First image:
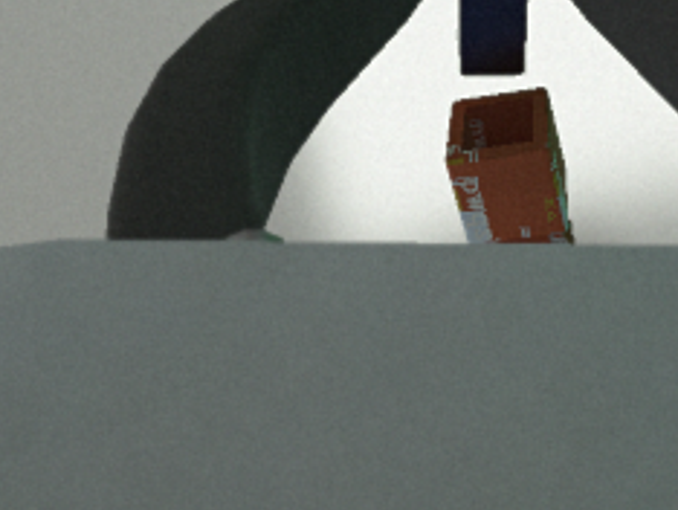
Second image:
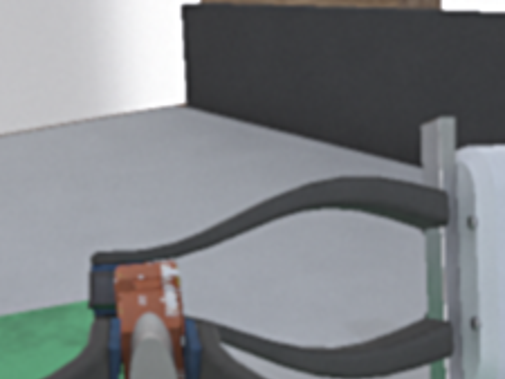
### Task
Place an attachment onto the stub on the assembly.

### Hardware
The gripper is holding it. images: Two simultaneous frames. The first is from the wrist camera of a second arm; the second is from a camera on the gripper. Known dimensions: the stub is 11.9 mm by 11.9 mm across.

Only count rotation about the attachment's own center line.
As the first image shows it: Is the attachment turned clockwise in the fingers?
Yes
